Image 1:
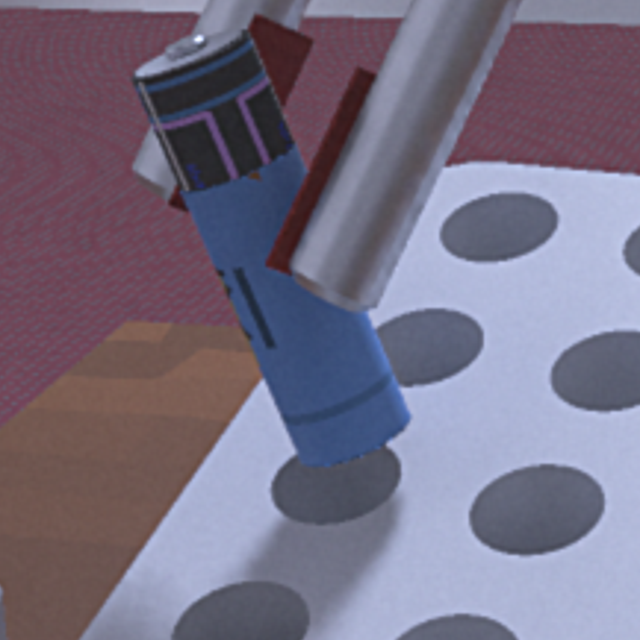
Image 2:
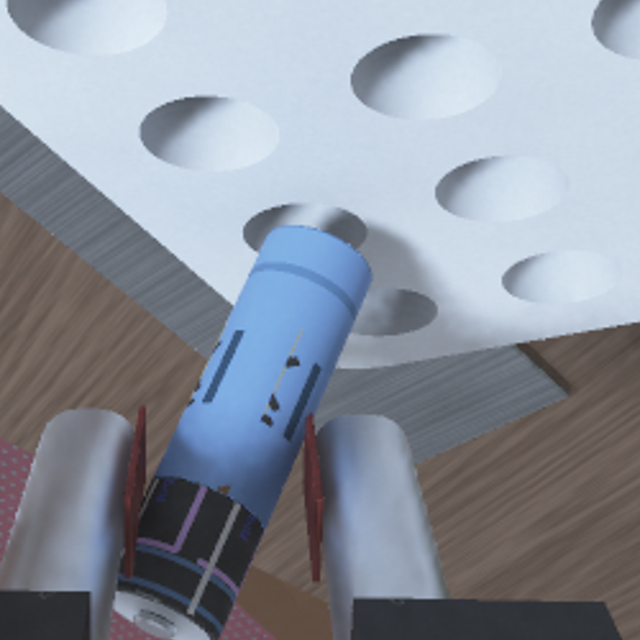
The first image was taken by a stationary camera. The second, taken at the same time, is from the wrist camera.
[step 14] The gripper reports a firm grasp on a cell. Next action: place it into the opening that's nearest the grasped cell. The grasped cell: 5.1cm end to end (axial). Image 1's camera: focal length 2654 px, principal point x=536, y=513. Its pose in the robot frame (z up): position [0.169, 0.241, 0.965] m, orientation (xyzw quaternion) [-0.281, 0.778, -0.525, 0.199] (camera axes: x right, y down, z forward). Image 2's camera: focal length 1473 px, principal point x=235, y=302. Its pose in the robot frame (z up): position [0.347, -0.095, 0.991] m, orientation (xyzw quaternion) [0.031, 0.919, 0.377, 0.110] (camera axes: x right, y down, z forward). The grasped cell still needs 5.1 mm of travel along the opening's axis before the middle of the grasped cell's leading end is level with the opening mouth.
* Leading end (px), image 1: x=356, y=440
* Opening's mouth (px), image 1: x=336, y=480
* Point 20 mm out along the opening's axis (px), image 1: x=300, y=350
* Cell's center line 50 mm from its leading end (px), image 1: x=188, y=52
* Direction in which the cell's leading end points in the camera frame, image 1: [0.35, 0.87, 0.35]
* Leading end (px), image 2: x=319, y=257
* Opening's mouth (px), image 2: x=304, y=233
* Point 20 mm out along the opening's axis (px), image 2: x=305, y=377
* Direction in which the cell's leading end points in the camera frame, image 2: [0.38, -0.81, 0.44]
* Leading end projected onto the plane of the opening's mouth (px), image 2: x=319, y=222
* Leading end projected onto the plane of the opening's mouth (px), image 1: x=365, y=472
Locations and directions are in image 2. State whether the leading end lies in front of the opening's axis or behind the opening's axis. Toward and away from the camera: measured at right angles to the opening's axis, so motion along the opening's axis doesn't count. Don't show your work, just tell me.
In front
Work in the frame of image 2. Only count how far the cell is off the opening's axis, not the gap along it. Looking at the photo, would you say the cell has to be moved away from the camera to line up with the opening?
Yes
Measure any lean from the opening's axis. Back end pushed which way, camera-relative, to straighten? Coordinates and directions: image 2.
Away from the camera.
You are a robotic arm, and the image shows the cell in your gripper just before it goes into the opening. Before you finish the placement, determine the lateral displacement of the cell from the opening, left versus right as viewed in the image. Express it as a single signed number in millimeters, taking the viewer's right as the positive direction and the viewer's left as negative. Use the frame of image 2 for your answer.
+1.9 mm
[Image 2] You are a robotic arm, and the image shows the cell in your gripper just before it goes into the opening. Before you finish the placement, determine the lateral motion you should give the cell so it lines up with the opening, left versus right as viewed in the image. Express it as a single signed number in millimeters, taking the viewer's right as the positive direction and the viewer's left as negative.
-1.9 mm
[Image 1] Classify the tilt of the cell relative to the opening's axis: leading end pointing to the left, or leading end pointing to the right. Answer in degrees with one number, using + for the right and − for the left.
8
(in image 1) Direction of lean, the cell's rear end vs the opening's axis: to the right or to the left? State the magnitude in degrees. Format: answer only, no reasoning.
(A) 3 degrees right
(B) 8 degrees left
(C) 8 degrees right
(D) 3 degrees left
B
